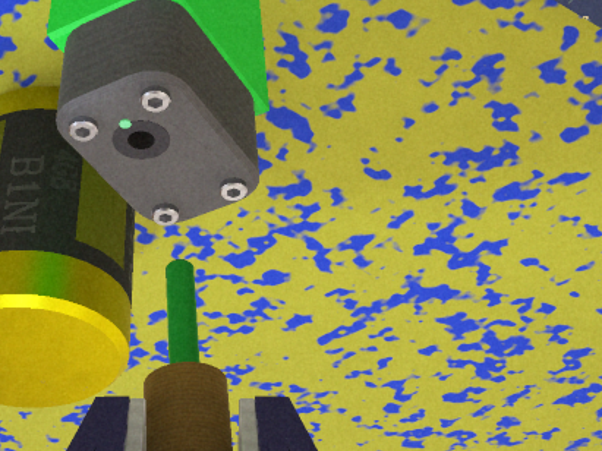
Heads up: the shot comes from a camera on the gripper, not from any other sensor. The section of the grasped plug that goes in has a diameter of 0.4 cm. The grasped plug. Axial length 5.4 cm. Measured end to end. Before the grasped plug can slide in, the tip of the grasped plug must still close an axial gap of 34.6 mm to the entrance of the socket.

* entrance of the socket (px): (141, 140)
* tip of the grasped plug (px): (179, 264)
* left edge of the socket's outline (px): (127, 139)
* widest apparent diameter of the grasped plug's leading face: 20 px
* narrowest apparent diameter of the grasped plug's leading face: 12 px
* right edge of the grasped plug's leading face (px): (189, 264)
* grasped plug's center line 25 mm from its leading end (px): (188, 437)
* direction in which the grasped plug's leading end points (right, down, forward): [-0.05, -0.65, 0.75]
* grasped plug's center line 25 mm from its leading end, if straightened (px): (179, 437)
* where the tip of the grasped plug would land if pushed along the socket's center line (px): (179, 88)
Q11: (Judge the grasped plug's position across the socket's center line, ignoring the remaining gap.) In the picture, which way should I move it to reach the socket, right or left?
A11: left
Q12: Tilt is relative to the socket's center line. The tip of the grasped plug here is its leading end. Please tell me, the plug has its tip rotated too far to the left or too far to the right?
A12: Too far to the left.
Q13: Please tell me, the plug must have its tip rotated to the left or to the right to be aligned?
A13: To the right.
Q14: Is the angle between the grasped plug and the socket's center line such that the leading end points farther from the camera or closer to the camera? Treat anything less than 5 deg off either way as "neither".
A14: neither
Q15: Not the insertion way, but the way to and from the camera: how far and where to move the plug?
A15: 13 mm farther from the camera
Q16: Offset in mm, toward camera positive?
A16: 13 mm
